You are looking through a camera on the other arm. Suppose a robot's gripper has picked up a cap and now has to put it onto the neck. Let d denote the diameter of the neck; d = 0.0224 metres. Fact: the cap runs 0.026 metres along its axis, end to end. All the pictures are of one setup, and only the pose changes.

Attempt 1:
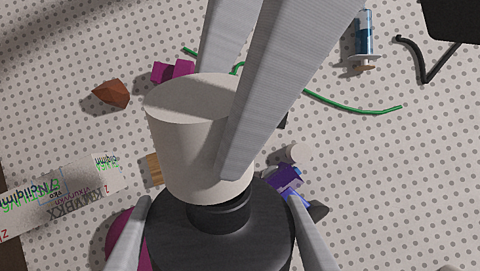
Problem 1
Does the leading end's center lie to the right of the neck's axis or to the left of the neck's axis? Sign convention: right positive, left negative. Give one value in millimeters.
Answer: -3
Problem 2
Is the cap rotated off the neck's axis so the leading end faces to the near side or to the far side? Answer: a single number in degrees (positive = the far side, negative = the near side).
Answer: 5
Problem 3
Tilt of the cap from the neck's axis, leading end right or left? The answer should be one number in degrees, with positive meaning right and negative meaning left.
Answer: 3
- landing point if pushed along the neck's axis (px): (209, 187)

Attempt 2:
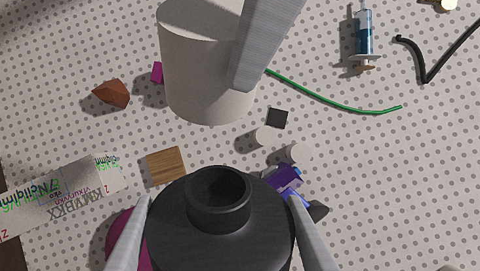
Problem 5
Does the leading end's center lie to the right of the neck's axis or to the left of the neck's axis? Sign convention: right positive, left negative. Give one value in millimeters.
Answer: -1
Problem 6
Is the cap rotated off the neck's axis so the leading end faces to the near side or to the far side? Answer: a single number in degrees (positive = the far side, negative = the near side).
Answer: 19
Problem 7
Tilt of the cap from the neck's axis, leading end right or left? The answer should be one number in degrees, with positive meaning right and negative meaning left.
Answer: -4
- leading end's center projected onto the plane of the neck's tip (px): (212, 163)

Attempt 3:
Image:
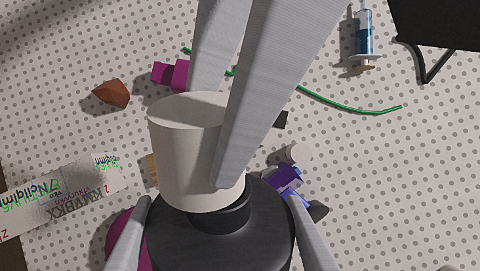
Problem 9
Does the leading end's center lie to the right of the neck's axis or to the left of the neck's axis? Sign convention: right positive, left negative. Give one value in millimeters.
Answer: -5
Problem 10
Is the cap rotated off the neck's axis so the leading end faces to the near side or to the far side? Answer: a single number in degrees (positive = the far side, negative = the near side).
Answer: -3
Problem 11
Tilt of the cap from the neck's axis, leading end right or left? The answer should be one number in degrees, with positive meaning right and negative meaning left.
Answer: 0
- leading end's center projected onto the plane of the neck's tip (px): (202, 185)

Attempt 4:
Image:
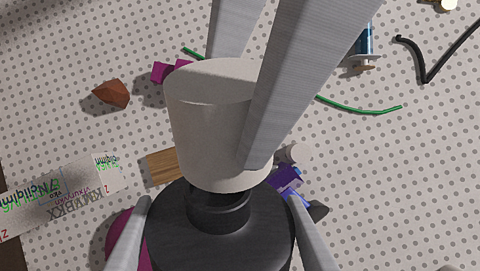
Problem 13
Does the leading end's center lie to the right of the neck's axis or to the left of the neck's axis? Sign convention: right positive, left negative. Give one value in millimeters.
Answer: 3
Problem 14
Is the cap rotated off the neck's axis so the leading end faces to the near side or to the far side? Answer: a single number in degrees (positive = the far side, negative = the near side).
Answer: 5
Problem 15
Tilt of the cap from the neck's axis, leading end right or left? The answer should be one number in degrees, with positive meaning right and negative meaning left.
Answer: 3
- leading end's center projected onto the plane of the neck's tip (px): (225, 187)
